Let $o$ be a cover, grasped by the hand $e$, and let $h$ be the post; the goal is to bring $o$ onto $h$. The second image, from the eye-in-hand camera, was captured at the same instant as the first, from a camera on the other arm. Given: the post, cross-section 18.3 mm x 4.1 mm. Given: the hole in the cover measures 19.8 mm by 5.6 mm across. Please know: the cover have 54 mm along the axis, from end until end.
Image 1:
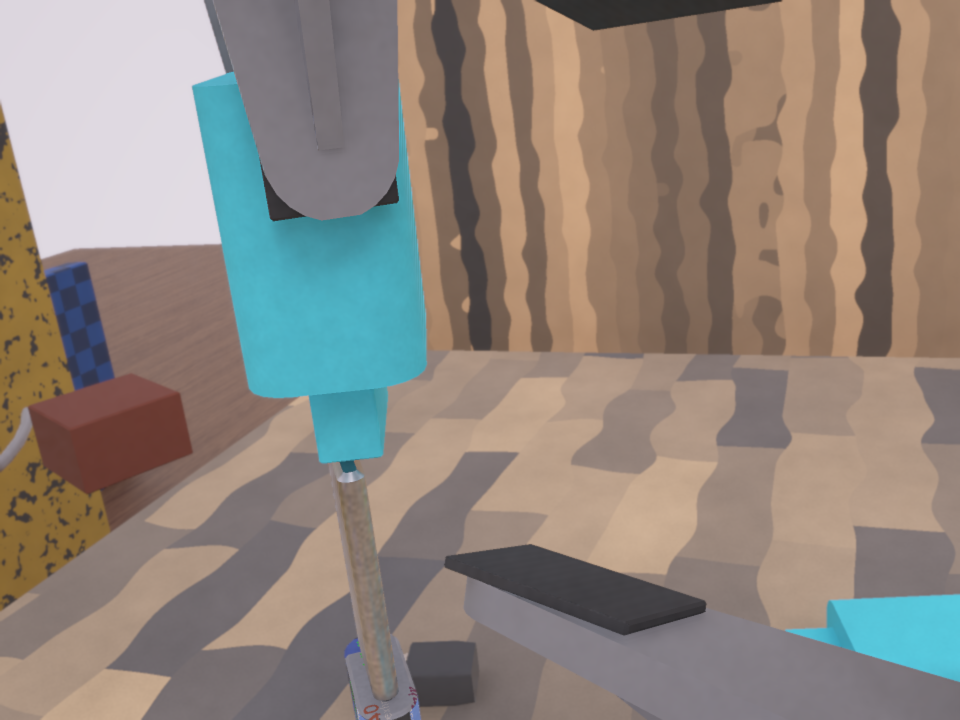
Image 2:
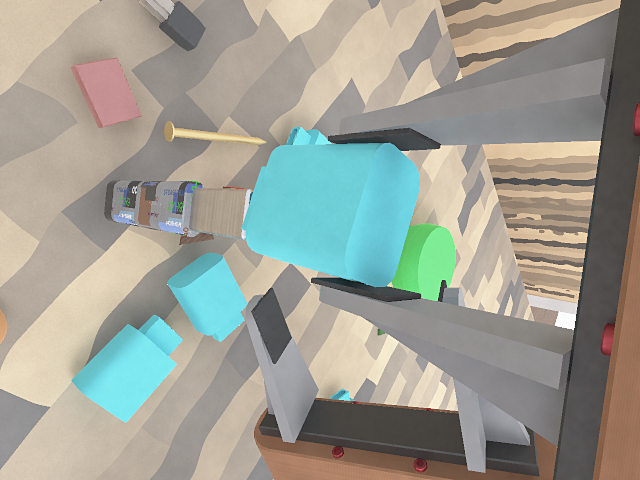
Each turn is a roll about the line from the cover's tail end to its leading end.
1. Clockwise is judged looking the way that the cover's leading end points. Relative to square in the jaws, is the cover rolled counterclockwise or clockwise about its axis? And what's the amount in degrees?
13 degrees clockwise

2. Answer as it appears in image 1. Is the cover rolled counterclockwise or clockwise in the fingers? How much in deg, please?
13 degrees clockwise
